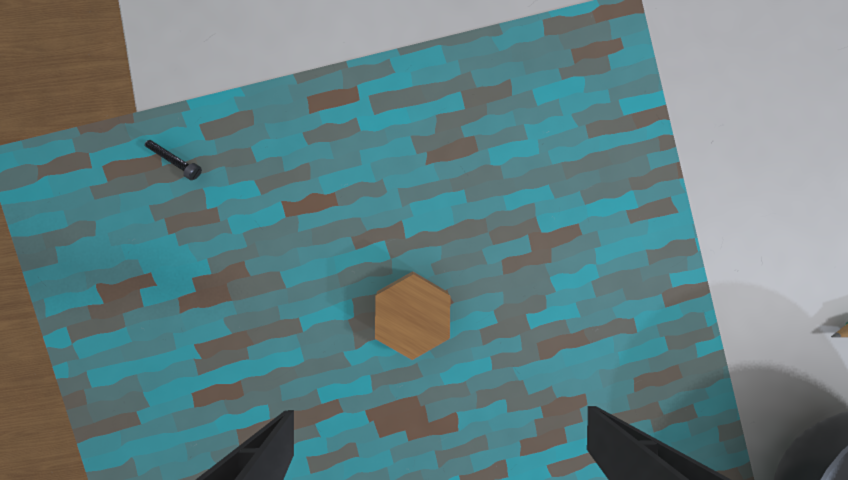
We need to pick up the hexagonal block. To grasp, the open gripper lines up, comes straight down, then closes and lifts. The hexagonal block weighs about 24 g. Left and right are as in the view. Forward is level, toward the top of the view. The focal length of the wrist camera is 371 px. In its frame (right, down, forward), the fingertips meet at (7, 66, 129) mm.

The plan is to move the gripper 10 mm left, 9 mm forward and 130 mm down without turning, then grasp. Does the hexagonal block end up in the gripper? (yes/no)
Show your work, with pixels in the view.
Open fingertips: (334, 315) and (481, 315)
Their height above the table: 10 mm
Way in: clear.
The fingers overlap it by 8 mm from their tips.
Width at the pads: 49 mm
Once gripped, the pads press on it head-on.
Weight: about 24 g
Center of mass: (412, 314), 1 mm horizontally from the middle of where it's gripped
The pads can hold that.
Answer: yes

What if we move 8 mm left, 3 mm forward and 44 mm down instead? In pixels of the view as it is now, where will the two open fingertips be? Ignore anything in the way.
(305, 374) and (525, 372)

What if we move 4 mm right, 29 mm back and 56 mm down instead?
(336, 428) and (540, 424)
